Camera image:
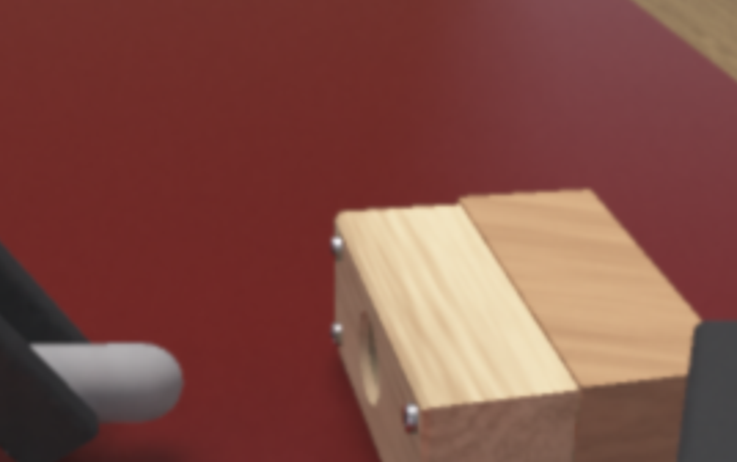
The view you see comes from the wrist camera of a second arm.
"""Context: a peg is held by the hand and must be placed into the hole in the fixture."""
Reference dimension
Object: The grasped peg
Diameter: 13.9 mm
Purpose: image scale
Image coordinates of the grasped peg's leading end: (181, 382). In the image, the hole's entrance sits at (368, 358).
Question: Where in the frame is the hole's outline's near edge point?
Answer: (375, 357)
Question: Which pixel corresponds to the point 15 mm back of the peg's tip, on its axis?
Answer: (91, 383)
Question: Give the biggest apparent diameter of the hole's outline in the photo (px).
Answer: 78 px
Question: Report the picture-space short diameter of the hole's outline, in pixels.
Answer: 14 px
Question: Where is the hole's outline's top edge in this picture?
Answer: (364, 319)
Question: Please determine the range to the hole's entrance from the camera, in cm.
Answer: 25.4 cm
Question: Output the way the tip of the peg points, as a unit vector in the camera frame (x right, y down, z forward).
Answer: [0.97, -0.01, 0.25]
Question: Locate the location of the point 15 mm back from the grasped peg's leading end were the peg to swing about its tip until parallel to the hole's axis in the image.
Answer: (91, 391)
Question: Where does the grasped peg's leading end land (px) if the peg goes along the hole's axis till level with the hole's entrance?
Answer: (367, 362)
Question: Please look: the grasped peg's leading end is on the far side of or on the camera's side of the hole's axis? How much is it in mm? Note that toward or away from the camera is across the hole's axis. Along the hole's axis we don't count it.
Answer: Hard to tell from this view: probably between 8 mm to the camera's side and 4 mm to the far side. A closer look or another angle would help.
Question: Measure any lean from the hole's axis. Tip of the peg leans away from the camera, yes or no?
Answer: No
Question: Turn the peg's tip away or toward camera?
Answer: away
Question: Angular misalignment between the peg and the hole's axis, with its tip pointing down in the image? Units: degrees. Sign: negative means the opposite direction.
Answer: 5
